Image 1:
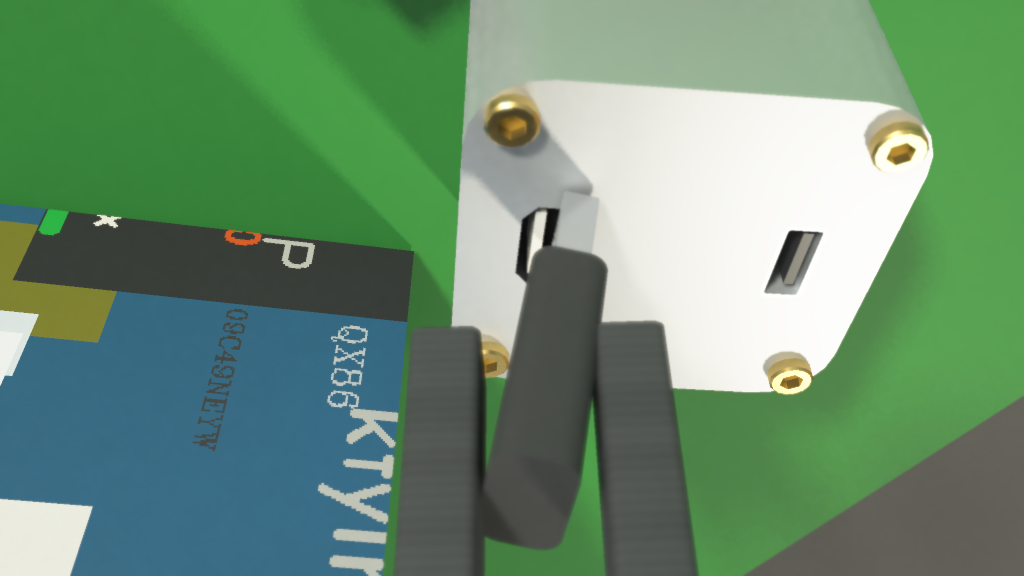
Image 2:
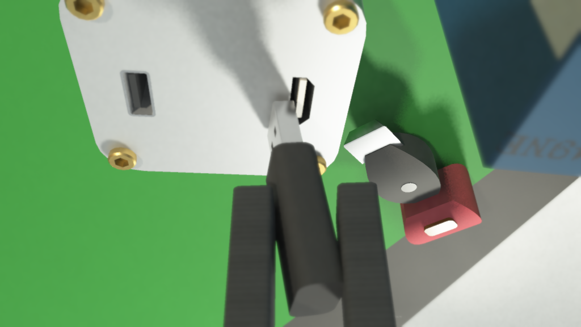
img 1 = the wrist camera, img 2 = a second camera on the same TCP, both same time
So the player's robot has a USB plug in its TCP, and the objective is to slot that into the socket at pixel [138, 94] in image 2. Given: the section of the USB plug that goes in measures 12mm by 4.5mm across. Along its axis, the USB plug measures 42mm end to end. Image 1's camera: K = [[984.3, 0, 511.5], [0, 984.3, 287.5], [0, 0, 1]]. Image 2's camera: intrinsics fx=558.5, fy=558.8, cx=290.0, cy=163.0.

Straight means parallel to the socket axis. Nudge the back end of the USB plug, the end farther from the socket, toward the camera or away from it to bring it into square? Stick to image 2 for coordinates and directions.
Toward the camera
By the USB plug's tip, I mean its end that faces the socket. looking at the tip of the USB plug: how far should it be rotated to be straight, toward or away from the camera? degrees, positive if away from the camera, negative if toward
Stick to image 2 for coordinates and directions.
+2°
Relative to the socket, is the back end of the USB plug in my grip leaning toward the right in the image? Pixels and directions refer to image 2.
Yes
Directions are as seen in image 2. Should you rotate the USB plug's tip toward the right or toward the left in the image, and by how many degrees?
Toward the right, 9°
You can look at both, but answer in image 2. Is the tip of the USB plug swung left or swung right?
It's swung left.
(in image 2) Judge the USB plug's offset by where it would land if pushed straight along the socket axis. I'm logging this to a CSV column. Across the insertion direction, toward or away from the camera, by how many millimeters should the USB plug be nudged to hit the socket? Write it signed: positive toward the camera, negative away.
1.6
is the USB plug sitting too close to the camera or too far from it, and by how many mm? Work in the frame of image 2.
too far from the camera, 1.6 mm
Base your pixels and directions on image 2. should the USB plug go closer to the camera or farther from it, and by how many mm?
closer to the camera, 1.6 mm
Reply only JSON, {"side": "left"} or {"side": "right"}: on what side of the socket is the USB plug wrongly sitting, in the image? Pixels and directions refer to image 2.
{"side": "right"}
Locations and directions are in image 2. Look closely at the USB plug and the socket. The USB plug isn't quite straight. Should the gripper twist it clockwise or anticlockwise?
anticlockwise
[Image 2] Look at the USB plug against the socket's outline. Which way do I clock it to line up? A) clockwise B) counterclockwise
B
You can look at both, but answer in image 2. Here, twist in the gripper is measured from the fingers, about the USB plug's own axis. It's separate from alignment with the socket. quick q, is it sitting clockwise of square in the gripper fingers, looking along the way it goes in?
yes
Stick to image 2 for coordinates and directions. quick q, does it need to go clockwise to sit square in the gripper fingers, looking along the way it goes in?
no
